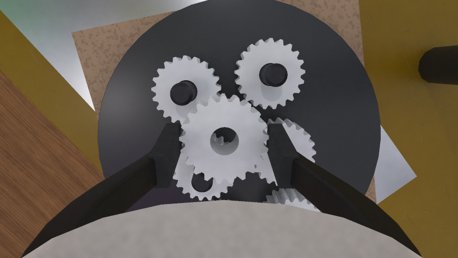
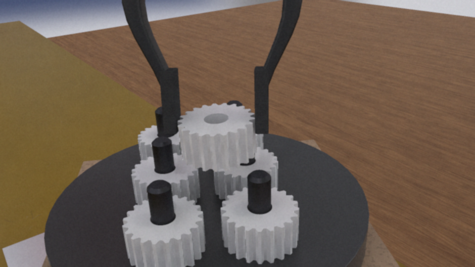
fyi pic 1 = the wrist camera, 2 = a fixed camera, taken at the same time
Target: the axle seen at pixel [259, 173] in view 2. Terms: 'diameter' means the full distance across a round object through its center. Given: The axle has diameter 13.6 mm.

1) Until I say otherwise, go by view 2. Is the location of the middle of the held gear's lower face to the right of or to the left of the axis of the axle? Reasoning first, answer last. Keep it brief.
Leading end at [219, 151], axle at [259, 173]
Gap along the axis ≈ 2.6 mm
Pushed straight on, it lands at [219, 155]
Its miss has a component of 38.6 px left
Scale that way ≈ 1.69 px/mm
Offset = 38.6 / 1.69 = 22.8 mm
So: Left

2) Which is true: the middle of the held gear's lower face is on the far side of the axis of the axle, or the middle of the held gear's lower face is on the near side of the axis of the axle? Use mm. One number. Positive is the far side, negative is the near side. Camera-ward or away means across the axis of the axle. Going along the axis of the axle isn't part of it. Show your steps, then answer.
Leading end at [219, 151], axle at [259, 173]
Gap along the axis ≈ 2.6 mm
Pushed straight on, it lands at [219, 155]
Its miss has a component of 20.2 px to the far side
Scale that way ≈ 0.84 px/mm
Offset = 20.2 / 0.84 = 24.0 mm
So: 24.0
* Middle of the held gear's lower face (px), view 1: [223, 132]
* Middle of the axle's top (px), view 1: [180, 94]
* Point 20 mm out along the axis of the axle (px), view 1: [174, 98]
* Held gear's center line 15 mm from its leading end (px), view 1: [224, 138]
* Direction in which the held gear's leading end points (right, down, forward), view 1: [-0.04, -0.19, 0.98]
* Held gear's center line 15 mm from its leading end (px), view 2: [217, 129]
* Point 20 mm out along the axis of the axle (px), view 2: [258, 142]
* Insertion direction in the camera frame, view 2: [0.04, 0.90, 0.43]
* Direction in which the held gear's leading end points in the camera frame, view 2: [0.07, 0.89, 0.45]
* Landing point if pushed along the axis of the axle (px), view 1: [223, 131]

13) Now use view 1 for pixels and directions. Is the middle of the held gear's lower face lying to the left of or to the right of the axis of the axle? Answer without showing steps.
Right

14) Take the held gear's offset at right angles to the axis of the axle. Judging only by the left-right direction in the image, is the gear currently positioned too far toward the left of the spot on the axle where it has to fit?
No
